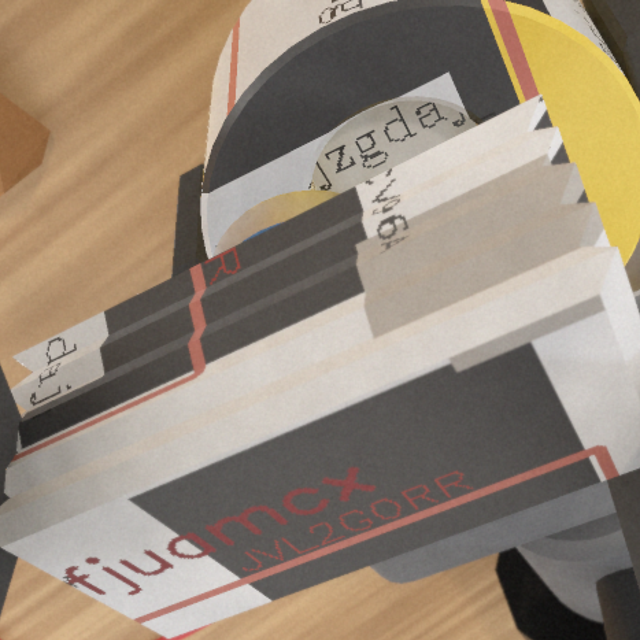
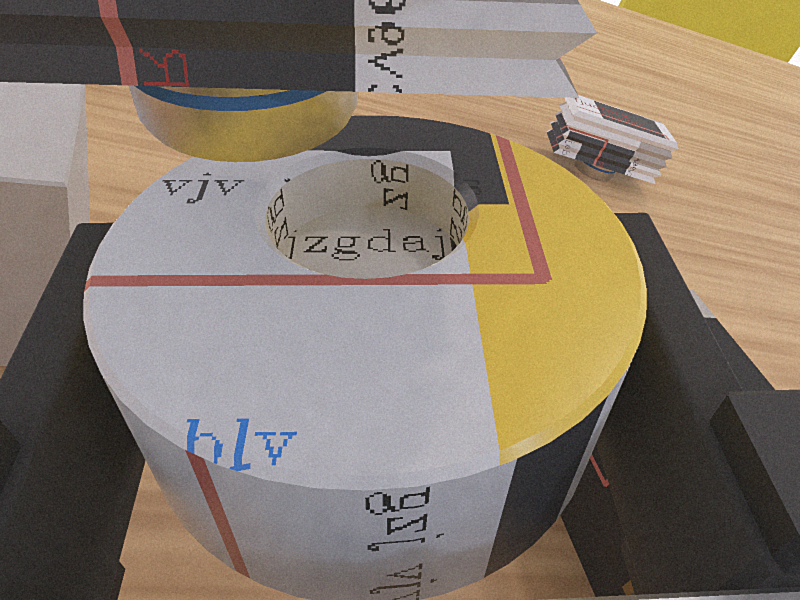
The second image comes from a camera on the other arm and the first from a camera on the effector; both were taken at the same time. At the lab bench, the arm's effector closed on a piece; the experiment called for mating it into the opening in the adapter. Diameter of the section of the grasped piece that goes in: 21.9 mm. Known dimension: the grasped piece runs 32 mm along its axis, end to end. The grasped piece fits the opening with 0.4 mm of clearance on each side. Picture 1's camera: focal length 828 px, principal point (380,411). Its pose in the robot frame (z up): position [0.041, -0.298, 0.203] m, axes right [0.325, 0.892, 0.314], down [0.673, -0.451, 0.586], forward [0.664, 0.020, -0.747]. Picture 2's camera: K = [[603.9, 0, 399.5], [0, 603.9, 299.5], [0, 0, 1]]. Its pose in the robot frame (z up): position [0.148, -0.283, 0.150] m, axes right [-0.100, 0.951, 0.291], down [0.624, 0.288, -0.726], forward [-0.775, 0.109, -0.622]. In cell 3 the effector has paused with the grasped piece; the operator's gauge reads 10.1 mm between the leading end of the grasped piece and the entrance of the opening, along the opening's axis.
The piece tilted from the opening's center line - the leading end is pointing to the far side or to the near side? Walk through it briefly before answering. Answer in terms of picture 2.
If it were straight, the piece would be seen about 65° from end-on
It's seen about 62° from end-on
Its rear end leans 65 - 62 = 3° to the near side, so its leading end points to the far side
Answer: far side

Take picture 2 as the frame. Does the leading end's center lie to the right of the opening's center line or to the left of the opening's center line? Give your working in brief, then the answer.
Leading end at (251,104), opening at (367,204)
Gap along the axis ≈ 10.1 mm
Pushed straight in, it lands at (265,188)
Its miss has a component of 100.2 px left
Scale that way ≈ 8.96 px/mm
Offset = 100.2 / 8.96 = 11.2 mm
Answer: left

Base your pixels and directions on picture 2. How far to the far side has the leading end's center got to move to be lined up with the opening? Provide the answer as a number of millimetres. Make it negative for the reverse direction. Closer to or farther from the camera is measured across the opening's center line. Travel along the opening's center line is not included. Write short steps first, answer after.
Picture 2: leading end at (251,104), opening at (367,204)
Picture 1: leading end at (310,269), opening at (407,195)
Let g be the gap along the axis, d the offset away from picture 2's camera, and s the offset to the right in picture 2
s ≈ -11.2 mm
In picture 2 it looks 10.3 mm out along the axis: 0.82 g + 0.57 d + 0.06 s = 10.3
In picture 1 it looks 5.7 mm out along the axis: 0.56 g - 0.76 d - 0.32 s = 5.7
Solving: g = 10.1 mm, d = 4.7 mm
Answer: -4.7
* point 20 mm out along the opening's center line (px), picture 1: (428,305)
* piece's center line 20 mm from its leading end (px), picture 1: (326,403)
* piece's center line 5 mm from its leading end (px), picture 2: (244,56)
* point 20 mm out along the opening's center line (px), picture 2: (362,15)
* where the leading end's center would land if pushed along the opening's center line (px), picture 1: (307,216)

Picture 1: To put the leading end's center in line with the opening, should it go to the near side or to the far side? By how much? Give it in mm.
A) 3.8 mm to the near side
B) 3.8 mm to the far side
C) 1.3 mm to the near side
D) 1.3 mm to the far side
C

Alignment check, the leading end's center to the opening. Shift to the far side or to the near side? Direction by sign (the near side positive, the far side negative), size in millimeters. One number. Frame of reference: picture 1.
1.3
